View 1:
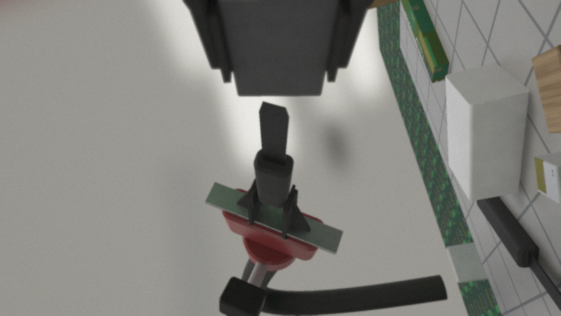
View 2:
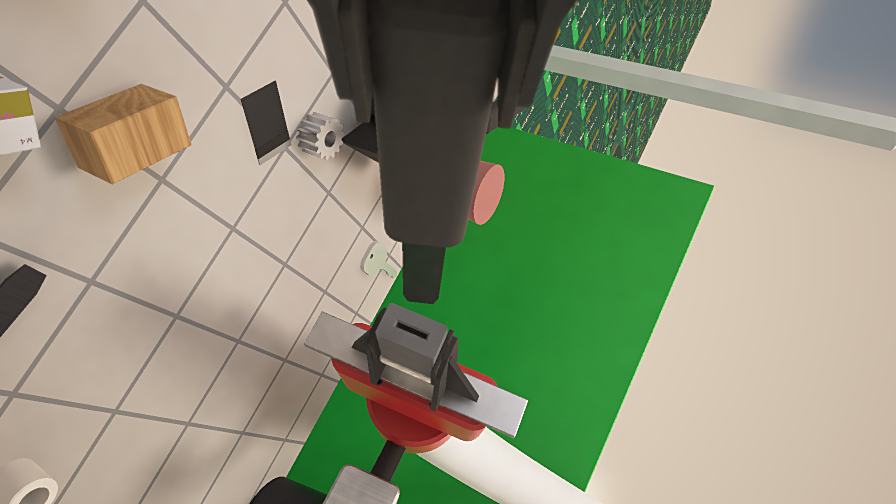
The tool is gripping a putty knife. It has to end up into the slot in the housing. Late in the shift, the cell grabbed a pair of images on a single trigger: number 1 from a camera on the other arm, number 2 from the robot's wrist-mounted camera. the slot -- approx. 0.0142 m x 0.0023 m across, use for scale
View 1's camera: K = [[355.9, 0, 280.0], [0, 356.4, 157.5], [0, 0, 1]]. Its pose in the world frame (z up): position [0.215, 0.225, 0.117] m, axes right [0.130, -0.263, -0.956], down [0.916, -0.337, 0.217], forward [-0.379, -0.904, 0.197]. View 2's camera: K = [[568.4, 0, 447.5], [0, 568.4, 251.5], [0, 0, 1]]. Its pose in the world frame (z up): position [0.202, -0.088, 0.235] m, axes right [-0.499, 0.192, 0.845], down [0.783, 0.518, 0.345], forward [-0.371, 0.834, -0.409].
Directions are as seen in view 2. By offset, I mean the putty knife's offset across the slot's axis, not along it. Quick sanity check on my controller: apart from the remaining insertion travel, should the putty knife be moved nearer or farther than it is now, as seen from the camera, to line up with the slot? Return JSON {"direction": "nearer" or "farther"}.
{"direction": "nearer"}
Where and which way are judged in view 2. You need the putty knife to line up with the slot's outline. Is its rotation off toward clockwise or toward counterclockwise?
It's off toward counterclockwise.
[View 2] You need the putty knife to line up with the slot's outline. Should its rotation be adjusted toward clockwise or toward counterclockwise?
It should be adjusted toward clockwise.
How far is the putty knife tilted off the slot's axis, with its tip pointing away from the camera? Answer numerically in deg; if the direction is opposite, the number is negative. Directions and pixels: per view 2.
-0.6
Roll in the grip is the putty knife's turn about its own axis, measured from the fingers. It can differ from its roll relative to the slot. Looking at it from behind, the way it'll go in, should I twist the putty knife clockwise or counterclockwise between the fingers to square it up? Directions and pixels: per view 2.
counterclockwise
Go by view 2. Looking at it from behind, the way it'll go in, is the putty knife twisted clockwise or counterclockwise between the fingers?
clockwise
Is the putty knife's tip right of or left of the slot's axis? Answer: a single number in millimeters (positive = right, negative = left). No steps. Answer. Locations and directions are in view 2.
4.2
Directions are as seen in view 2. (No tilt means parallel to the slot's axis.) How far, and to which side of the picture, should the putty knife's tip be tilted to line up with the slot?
1.7° to the right
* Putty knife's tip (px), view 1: [274, 104]
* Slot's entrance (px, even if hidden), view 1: [279, 76]
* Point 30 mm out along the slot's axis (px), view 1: [279, 120]
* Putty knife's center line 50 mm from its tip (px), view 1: [273, 151]
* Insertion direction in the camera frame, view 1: [0.00, -0.38, -0.92]
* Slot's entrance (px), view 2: [411, 330]
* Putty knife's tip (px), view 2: [420, 302]
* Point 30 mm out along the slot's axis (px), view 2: [409, 307]
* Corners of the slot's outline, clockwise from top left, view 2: [397, 321], [427, 334], [425, 338], [395, 325]
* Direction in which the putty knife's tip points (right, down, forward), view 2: [-0.07, 0.42, 0.91]
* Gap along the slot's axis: 26.0 mm
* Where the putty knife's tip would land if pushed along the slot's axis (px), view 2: [420, 321]
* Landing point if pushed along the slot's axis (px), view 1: [272, 64]
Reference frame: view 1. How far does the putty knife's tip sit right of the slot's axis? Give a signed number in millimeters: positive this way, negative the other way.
-2.1
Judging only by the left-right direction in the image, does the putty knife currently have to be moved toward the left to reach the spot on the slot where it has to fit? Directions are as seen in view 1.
No
